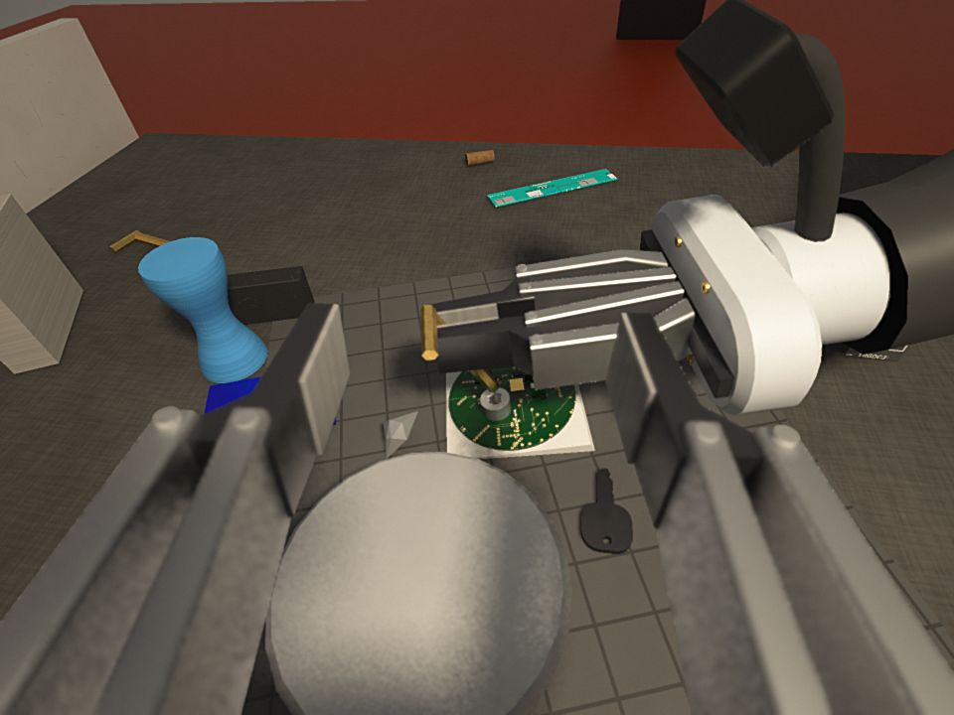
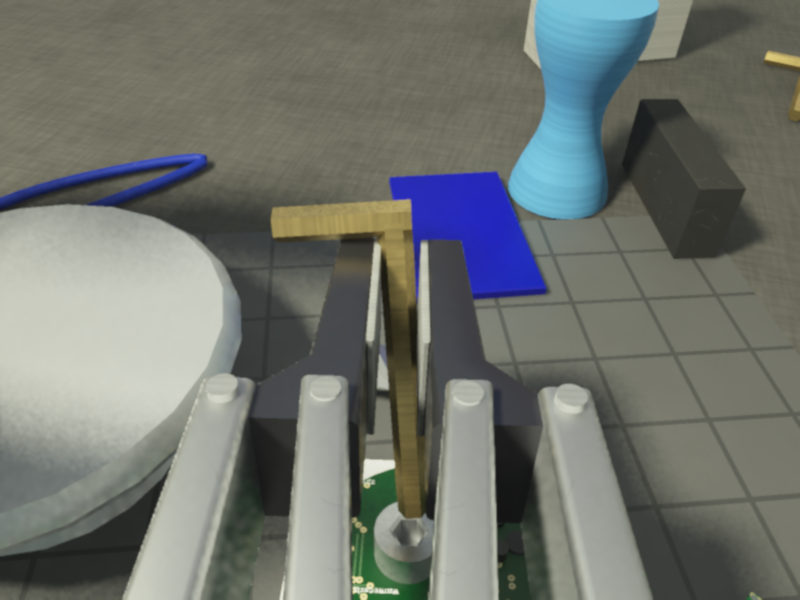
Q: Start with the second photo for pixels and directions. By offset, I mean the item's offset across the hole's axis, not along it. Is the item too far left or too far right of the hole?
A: right
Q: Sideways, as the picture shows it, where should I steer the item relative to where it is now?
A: Further left
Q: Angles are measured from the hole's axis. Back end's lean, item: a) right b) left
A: b
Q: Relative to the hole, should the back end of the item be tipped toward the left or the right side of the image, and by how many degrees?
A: Toward the right side, 6.2 degrees
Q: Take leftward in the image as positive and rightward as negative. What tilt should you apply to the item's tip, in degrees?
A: 6.2°
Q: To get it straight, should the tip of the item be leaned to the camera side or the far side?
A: Lean it 20.4° to the far side.
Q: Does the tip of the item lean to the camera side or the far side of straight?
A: It leans to the camera side, by 20.4°.
